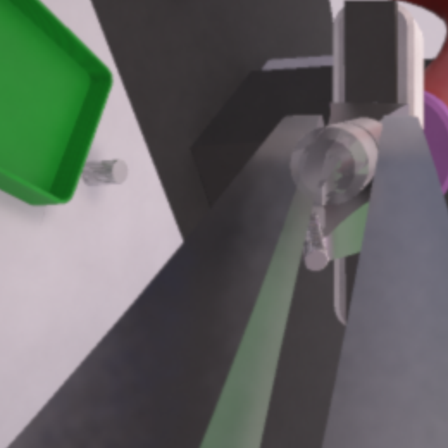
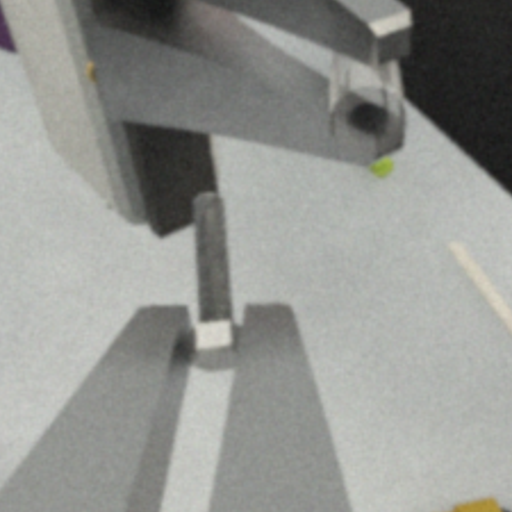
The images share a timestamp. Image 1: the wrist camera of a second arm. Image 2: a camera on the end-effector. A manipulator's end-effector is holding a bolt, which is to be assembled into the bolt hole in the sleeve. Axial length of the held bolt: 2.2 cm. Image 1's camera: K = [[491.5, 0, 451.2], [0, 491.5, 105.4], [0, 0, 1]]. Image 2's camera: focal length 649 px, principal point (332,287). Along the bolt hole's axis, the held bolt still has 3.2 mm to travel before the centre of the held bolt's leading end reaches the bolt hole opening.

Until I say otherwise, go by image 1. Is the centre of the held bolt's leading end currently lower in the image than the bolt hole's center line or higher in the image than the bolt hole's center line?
lower

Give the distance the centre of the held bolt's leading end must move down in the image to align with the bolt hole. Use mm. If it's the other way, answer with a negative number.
-19.9
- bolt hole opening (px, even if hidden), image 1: (364,146)

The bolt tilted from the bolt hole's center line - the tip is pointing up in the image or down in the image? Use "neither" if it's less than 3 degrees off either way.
down

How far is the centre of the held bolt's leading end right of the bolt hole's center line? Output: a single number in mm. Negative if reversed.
-8.7

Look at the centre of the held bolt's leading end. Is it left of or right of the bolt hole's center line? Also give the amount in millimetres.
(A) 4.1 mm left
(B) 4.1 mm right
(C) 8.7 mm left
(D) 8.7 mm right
C
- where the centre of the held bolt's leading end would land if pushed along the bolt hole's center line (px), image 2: (212,188)
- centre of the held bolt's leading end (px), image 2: (209,202)
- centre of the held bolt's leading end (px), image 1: (316,260)
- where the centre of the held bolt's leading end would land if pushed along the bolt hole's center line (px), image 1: (311,267)
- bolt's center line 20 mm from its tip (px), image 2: (218,347)
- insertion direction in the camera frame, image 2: [0.01, -0.67, 0.75]
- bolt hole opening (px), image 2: (367,122)
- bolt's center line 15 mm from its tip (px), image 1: (310,226)
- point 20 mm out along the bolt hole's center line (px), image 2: (375,221)

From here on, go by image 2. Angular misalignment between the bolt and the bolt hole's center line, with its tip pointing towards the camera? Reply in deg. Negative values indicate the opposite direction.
18

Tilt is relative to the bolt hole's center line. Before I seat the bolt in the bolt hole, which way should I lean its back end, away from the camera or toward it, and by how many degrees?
Toward the camera, by 18 degrees.
